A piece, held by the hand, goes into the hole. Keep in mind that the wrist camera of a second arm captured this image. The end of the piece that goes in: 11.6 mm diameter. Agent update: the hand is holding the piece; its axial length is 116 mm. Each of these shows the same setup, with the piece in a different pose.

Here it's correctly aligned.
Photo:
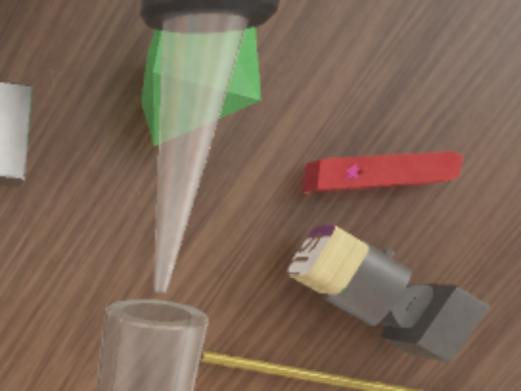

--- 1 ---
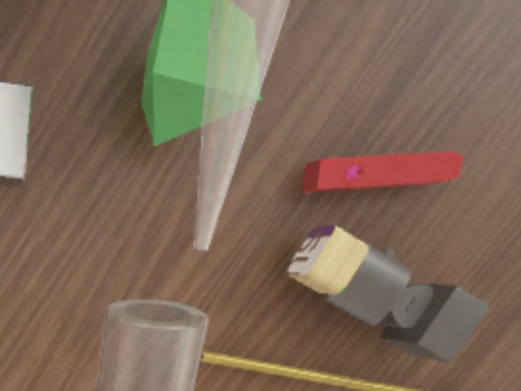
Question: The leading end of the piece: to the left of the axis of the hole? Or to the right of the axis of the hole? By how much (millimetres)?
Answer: Right, 5 mm

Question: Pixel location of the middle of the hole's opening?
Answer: x=156, y=311

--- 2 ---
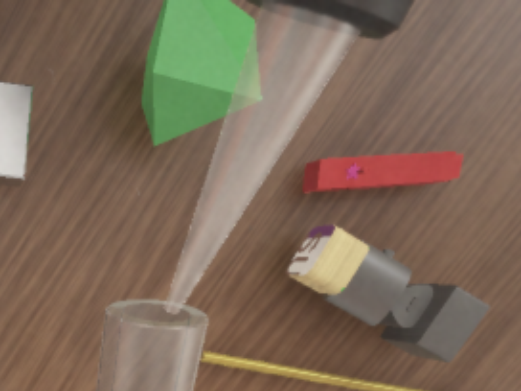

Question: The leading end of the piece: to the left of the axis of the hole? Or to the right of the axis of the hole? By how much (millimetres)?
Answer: Right, 2 mm

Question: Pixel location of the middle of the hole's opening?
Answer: x=156, y=311

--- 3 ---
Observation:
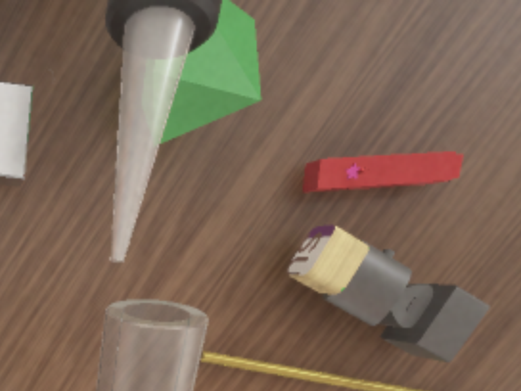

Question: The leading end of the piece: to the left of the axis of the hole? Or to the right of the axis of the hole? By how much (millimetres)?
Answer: Left, 8 mm

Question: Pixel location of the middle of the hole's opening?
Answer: x=156, y=311

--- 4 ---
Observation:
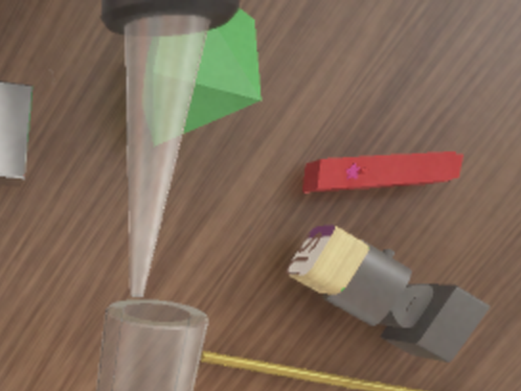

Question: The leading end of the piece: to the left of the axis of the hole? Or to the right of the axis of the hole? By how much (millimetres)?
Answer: Left, 4 mm

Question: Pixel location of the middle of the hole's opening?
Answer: x=156, y=311
